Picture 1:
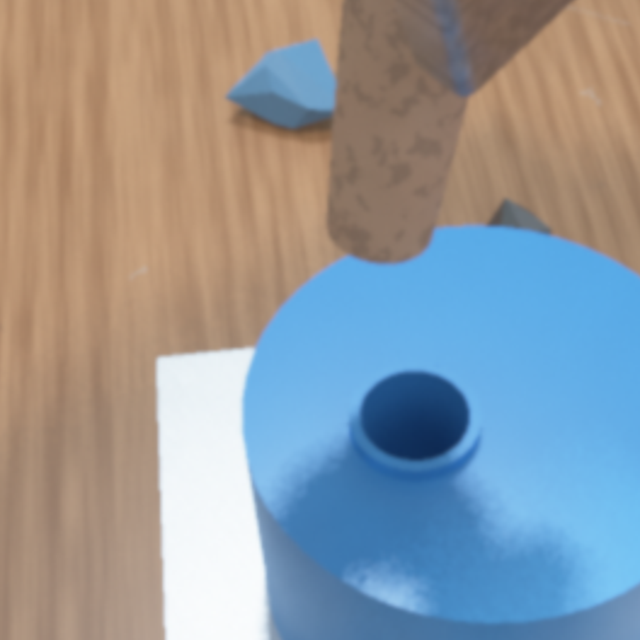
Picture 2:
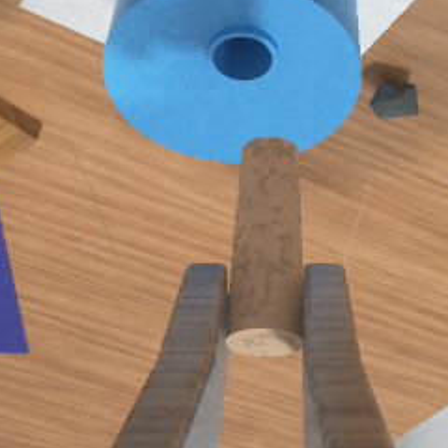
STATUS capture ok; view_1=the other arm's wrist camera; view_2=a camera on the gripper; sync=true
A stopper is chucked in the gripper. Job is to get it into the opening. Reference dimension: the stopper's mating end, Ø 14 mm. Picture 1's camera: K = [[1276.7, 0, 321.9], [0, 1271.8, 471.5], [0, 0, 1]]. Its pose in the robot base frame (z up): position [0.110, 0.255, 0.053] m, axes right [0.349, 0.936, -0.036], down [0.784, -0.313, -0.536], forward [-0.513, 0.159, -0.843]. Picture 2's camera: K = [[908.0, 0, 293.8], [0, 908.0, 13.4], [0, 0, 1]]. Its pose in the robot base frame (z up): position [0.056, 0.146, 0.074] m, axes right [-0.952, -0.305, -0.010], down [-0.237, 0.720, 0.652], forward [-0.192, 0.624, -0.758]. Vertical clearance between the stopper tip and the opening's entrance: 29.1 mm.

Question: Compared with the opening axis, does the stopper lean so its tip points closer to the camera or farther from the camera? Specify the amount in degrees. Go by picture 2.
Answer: 9 degrees closer
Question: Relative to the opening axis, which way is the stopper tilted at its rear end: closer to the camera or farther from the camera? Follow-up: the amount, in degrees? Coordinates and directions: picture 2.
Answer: 9 degrees farther
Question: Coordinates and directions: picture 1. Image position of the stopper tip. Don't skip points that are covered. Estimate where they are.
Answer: x=379, y=227
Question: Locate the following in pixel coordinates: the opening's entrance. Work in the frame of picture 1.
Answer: x=414, y=414
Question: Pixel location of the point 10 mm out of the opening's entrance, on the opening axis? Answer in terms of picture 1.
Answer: x=416, y=368
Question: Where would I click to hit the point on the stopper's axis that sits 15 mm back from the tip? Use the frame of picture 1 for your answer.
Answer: x=397, y=118
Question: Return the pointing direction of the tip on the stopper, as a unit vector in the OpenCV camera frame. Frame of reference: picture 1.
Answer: [-0.09, 0.62, 0.78]
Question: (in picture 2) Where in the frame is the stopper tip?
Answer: x=270, y=151
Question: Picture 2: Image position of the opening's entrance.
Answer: x=242, y=59
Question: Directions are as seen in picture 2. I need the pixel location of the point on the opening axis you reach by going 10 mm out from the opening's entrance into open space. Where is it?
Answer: x=240, y=88
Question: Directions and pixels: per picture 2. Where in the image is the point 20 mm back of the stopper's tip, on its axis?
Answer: x=267, y=236
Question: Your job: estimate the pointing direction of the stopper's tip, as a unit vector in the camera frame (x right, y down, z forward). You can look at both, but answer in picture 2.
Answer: [0.01, -0.77, 0.64]
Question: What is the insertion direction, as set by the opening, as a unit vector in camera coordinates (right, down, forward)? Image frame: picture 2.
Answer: [0.01, -0.65, 0.76]
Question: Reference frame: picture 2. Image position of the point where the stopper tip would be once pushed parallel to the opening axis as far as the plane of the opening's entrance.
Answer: x=273, y=59
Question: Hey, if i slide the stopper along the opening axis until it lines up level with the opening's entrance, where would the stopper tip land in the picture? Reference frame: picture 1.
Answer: x=379, y=378
